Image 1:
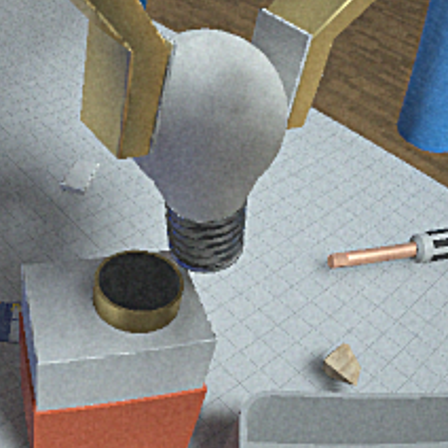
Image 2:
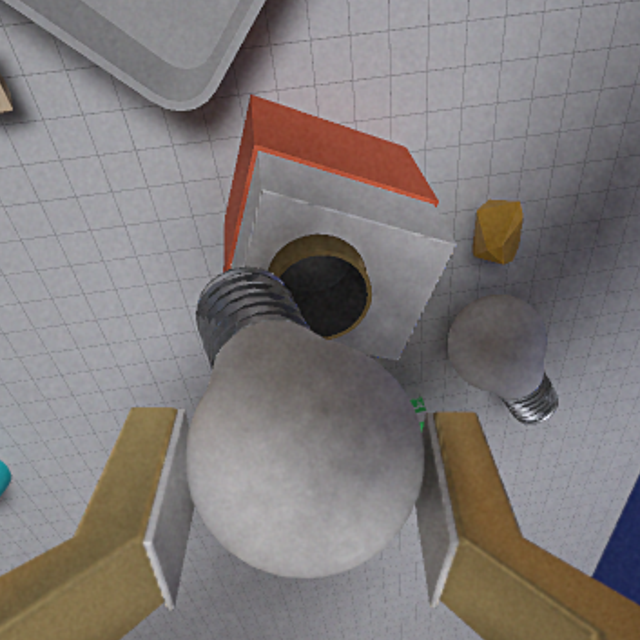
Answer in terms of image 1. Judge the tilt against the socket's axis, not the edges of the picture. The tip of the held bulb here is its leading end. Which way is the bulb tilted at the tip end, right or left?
Right
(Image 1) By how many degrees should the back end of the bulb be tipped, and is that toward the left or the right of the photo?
9°, toward the right.
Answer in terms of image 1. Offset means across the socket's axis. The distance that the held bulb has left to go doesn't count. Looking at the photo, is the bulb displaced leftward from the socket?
No
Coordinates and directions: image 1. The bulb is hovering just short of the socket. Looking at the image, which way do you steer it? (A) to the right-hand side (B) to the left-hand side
B
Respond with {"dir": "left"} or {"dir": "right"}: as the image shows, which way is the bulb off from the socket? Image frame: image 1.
{"dir": "right"}
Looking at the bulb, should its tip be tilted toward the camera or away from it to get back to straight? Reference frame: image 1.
toward
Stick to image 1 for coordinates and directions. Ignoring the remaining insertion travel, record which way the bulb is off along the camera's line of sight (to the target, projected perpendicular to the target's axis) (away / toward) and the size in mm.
Away, 10.2 mm
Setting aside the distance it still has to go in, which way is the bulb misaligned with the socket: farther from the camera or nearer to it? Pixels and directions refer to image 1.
Farther
